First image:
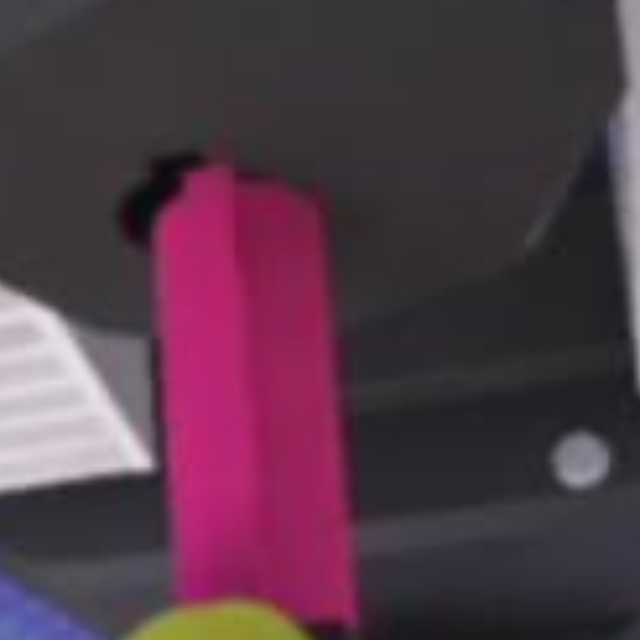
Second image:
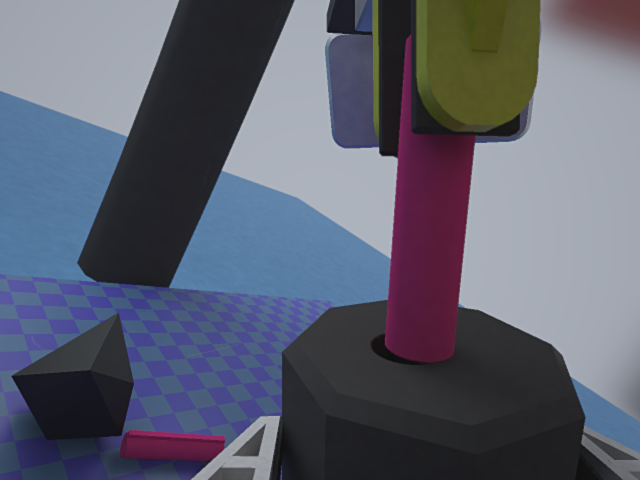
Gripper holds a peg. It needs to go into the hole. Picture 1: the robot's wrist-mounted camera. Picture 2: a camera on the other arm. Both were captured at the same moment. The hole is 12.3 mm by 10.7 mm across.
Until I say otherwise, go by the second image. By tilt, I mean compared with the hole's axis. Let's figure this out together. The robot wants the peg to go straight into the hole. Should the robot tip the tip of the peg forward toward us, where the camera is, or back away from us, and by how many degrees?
Back away from us, 2 degrees.
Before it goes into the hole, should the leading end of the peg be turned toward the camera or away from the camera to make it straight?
away
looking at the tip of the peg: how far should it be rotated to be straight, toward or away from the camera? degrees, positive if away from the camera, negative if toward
+2°
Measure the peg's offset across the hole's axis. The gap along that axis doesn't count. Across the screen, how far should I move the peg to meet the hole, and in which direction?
1.9 mm to the left
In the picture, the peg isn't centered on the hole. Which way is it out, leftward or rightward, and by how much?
Rightward, 1.9 mm
